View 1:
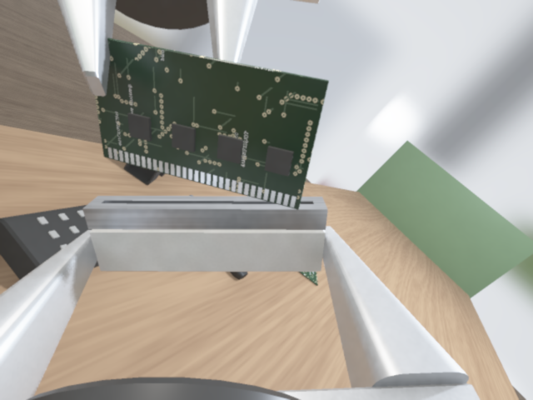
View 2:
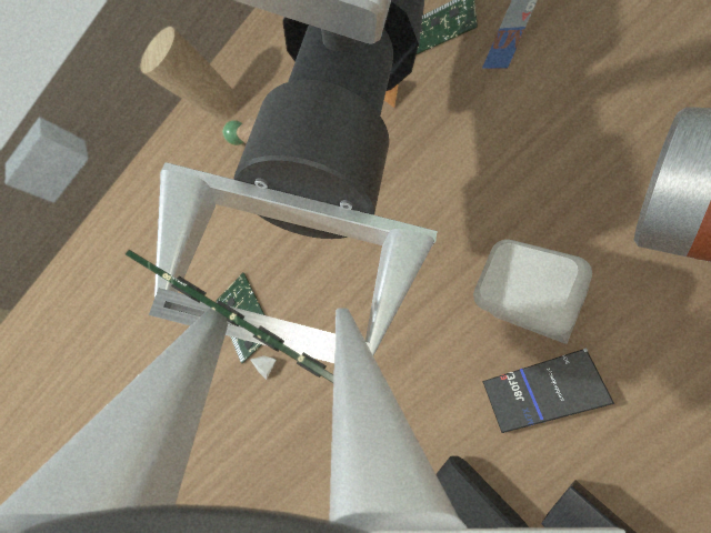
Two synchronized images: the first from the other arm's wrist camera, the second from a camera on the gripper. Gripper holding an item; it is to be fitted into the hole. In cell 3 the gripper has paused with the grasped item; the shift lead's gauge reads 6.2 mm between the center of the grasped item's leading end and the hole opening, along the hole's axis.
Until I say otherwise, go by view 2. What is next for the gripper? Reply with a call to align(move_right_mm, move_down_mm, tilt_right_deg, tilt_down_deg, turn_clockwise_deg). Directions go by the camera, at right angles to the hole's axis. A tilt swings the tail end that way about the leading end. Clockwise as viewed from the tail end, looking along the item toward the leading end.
align(-3.0, -2.8, 6, 7, -16)

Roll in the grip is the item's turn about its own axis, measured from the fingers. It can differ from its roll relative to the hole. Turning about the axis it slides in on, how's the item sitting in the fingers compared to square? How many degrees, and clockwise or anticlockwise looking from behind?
30 degrees clockwise
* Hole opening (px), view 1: (208, 202)
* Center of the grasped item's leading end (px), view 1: (196, 181)
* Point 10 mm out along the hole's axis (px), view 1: (206, 171)
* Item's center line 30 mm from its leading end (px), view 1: (199, 77)
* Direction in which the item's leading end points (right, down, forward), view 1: [-0.14, 0.85, 0.50]
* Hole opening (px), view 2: (262, 329)
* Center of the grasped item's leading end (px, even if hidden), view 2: (268, 338)
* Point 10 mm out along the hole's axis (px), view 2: (257, 328)
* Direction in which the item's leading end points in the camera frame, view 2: [0.01, 0.30, 0.95]
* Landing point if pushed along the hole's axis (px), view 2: (271, 338)
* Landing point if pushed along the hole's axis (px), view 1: (198, 199)
